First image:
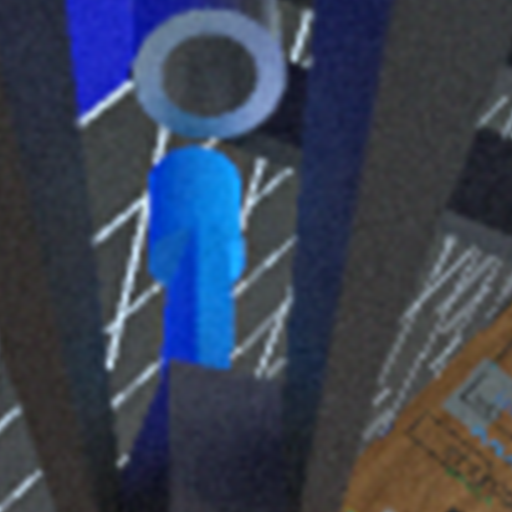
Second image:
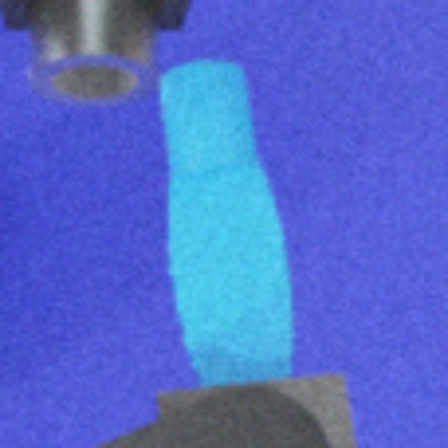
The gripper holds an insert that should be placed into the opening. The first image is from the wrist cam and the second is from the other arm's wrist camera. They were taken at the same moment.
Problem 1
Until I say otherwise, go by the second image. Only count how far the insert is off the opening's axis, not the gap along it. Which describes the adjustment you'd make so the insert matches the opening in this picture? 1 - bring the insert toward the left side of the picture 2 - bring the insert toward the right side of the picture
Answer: 1
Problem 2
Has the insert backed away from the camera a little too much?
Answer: No
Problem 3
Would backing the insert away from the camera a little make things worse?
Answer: No
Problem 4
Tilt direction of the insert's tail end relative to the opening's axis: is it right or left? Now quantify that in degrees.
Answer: Right, 5°
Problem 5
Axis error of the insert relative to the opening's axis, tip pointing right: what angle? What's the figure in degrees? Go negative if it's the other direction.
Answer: -5
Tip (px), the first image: (194, 179)
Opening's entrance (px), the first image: (209, 76)
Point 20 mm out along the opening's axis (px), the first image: (219, 215)
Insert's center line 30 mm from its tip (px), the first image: (198, 424)
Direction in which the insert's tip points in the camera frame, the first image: [-0.03, -0.80, 0.60]
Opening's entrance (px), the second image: (94, 81)
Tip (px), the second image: (201, 77)
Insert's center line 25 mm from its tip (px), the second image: (237, 325)
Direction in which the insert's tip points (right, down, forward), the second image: [-0.09, -0.87, 0.48]
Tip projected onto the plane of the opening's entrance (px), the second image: (201, 72)
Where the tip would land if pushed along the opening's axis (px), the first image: (193, 176)
